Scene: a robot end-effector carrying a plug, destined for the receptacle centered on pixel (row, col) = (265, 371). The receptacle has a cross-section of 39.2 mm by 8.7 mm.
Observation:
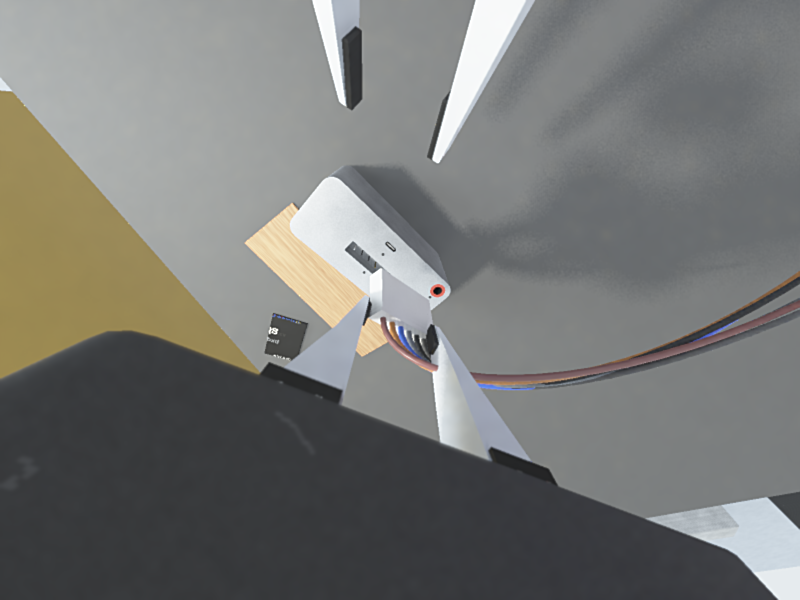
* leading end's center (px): [401, 288]
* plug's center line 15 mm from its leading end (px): [403, 310]
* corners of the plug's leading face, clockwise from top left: [370, 275], [381, 267], [429, 299], [418, 306]
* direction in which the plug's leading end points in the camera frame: [-0.06, -0.79, 0.60]
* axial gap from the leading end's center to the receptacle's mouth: 0.0348 m
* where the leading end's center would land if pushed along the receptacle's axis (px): [400, 263]
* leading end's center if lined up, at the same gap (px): [367, 291]
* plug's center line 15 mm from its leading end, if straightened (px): [402, 302]

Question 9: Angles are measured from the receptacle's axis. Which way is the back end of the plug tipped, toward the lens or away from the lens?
Away from the lens

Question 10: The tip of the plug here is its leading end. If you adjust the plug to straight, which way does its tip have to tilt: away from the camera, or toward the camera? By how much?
Away from the camera, 22 degrees

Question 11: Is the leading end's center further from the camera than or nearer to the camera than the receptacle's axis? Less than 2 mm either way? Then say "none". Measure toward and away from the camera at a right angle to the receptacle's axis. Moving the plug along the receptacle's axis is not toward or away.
nearer

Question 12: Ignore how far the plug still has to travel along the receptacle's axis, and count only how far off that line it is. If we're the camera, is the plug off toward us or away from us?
toward us

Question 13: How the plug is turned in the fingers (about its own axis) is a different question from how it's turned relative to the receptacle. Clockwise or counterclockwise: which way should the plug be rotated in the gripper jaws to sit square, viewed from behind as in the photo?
Counterclockwise
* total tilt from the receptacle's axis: 22 deg
